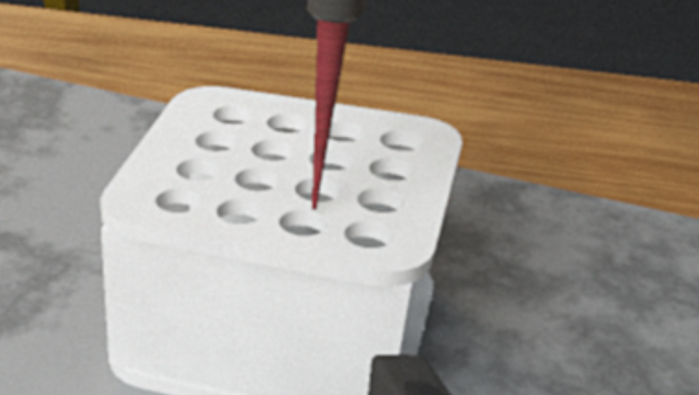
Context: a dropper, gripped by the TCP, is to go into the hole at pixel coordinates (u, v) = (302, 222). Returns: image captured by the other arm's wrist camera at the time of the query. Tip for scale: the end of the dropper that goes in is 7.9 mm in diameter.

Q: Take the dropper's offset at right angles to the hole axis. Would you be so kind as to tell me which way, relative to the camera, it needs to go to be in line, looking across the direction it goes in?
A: Toward the camera
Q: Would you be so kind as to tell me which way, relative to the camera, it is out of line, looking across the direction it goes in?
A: Away from the camera
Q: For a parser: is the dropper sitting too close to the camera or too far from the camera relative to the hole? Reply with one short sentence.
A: It is too far from the camera.
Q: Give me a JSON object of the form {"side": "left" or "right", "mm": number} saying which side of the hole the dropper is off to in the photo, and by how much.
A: {"side": "right", "mm": 2.7}
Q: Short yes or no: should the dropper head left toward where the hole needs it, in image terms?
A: Yes
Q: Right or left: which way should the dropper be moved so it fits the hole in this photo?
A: left
